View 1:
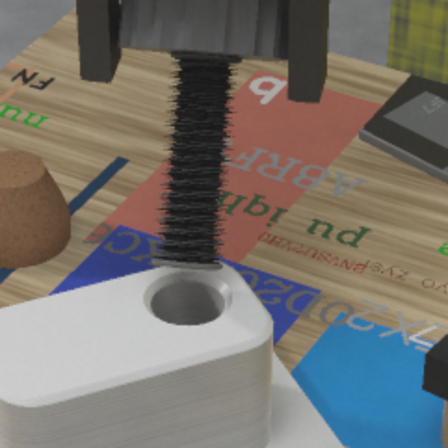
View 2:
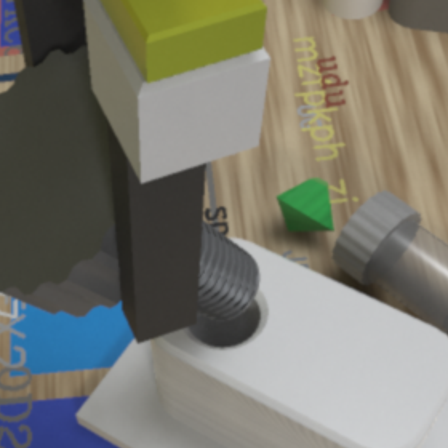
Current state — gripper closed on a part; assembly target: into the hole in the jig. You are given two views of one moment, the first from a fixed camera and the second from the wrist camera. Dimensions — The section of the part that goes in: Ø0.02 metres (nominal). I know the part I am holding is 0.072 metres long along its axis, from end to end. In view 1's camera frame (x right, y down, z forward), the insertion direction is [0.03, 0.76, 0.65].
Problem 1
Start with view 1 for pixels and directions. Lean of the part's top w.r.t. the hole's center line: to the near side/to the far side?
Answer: far side

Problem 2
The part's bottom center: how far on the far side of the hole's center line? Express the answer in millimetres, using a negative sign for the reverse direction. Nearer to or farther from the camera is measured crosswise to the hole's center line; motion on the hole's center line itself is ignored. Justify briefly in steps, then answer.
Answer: View 1: bottom at (187, 266), hole at (187, 298)
View 2: bottom at (227, 285), hole at (223, 311)
Let g be the gap along the axis, d the offset away from view 1's camera, and s the offset to the right in view 1
s ≈ -0.2 mm
In view 1 it looks 8.5 mm out along the axis: 0.79 g + 0.61 d = 8.5
In view 2 it looks 6.8 mm out along the axis: 0.56 g - 0.48 d + 0.67 s = 6.8
Solving: g = 11.5 mm, d = -1.0 mm
=> -1.0

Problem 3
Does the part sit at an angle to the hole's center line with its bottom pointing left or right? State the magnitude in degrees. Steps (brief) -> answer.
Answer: Bottom at (187, 266)
50 mm back along its center line: (204, 78)
If it were straight, that would be at (186, 106)
The difference has a component of 18.2 px right
At about 3.87 px/mm, that's 18.2 / 3.87 = 4.7 mm
Its top leans asin(4.7 / 50) = 5° that way, so its bottom points left
=> 5° left
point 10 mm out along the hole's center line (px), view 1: (187, 268)
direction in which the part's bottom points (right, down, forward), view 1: [-0.08, 0.99, 0.14]
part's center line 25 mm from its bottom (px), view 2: (175, 253)
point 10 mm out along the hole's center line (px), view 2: (223, 289)
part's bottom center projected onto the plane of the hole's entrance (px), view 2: (226, 310)
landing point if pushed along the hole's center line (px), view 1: (187, 300)

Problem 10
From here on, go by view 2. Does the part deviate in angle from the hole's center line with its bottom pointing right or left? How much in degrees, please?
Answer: 29° right
